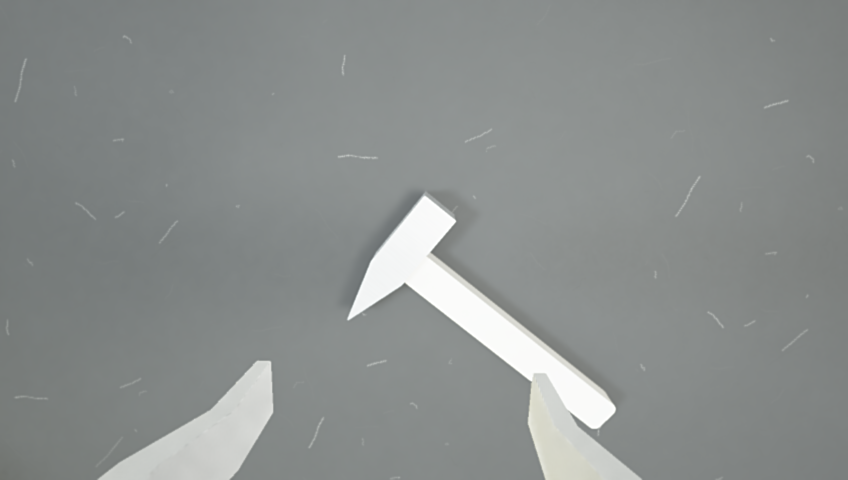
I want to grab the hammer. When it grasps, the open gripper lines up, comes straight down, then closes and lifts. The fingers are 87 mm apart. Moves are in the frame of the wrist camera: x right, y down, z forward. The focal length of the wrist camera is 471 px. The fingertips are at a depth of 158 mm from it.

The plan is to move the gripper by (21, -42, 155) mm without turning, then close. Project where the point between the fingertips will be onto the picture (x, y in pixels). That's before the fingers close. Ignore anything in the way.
(443, 254)

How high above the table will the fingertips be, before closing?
12 mm

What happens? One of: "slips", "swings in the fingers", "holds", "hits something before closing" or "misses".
hits something before closing
